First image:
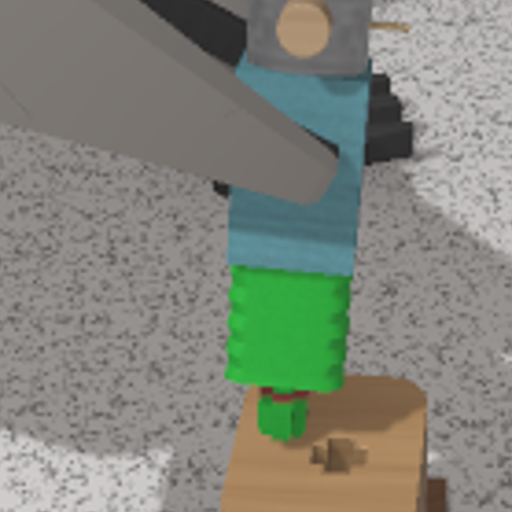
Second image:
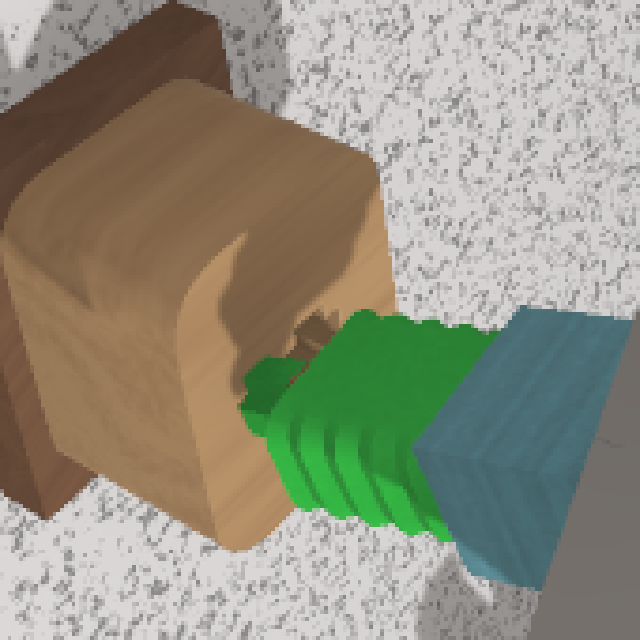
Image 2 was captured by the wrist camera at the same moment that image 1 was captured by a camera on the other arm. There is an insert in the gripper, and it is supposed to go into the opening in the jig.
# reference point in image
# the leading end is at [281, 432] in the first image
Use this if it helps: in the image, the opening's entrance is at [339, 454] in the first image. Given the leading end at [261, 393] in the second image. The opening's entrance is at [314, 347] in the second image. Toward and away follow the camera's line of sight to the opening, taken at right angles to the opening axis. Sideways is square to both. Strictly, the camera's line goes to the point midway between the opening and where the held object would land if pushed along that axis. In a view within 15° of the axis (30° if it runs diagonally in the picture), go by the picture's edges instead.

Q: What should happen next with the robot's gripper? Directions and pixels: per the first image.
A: Swing the insert's rear end 7° left and 15° to the near side, pivoting on its leading end. Roll it 3° clockwise, as seen from its rear end. Shift the insert 6.7 mm right and 3.1 mm to the near side. Then guide it straight in.
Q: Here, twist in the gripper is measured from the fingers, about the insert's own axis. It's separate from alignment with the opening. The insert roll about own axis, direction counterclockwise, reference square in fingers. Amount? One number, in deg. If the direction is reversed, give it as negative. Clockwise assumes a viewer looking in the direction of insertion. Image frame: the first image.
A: -1
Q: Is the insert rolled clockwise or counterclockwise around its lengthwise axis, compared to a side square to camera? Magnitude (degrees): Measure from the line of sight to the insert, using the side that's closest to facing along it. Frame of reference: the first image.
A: Can't tell exactly from this view: somewhere between 12° clockwise and 16° counterclockwise. I'd look again from closer, or from another side.
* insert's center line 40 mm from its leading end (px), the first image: [304, 90]
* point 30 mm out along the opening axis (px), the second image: [634, 506]
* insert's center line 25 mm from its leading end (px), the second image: [530, 443]
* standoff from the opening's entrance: 1.3 mm
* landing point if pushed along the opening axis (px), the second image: [248, 387]
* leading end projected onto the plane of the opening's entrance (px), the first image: [281, 441]
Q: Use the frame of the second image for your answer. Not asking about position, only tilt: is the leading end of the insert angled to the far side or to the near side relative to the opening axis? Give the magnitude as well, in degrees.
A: far side, 10°
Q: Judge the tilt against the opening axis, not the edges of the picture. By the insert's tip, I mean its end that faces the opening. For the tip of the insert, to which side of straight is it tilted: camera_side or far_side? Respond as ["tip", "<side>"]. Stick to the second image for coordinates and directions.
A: ["tip", "far_side"]
